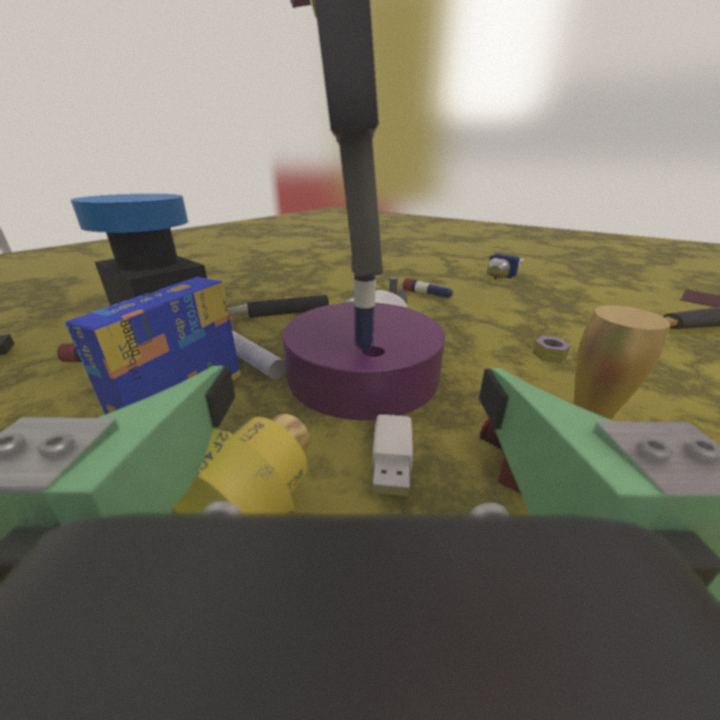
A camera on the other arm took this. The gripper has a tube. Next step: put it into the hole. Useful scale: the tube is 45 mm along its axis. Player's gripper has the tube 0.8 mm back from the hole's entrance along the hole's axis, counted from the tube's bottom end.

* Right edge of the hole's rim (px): (385, 351)
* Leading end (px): (363, 349)
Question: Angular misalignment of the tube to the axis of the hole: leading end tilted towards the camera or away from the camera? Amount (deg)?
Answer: Away, 2.0 degrees
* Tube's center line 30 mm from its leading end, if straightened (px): (364, 283)
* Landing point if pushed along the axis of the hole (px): (363, 351)
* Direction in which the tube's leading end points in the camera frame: [-0.01, 0.85, 0.52]
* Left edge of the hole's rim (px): (361, 351)
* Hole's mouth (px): (373, 351)
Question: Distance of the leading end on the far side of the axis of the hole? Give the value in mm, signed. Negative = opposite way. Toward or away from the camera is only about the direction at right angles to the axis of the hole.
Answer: -0.2
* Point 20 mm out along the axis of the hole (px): (374, 309)
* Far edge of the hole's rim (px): (373, 346)
